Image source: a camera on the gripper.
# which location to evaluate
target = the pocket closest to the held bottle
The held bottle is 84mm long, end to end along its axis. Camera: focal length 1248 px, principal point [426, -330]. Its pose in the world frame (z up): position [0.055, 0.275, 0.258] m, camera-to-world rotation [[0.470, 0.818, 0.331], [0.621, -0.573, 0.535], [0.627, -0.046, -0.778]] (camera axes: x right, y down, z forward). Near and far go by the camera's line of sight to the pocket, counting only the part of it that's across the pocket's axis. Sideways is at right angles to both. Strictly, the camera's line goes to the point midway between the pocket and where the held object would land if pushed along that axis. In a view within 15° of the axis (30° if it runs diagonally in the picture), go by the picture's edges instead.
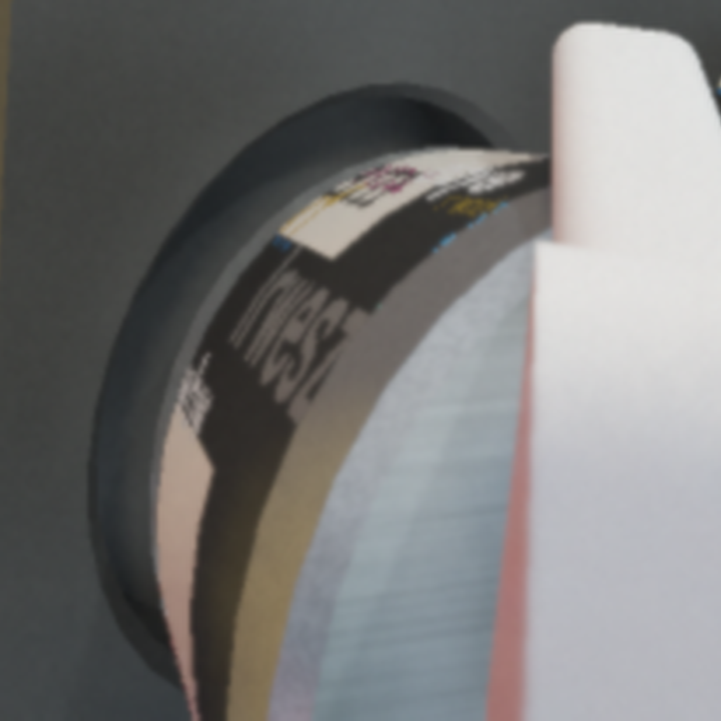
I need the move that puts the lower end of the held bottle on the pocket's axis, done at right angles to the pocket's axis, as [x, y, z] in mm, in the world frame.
[-2.5, 1.1, 0.0]
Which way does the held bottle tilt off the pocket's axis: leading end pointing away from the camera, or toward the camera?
Away
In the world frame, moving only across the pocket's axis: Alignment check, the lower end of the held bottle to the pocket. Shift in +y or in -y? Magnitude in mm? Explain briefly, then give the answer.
Move down in the image ≈ -1.6 mm, along [0.22, -0.98, 0.00]
Move away from the camera ≈ -2.2 mm, along [0.98, 0.22, 0.00]
y: -1.6 × -0.98 + -2.2 × 0.22 = 1.1 mm
Answer: +y, 1.1 mm
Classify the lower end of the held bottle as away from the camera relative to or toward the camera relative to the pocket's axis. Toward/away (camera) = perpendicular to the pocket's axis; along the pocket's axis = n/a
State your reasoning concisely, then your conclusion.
Leading end at [437, 451], pocket at [359, 378]
Gap along the axis ≈ 14.2 mm
Pushed straight in, it lands at [363, 399]
Its miss has a component of 13.6 px away from the camera
Scale that way ≈ 6.17 px/mm
Offset = 13.6 / 6.17 = 2.2 mm
Answer: Away
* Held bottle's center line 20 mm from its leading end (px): [498, 501]
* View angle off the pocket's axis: 43 degrees
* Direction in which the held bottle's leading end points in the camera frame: [-0.29, 0.32, 0.90]
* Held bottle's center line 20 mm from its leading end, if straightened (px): [564, 539]
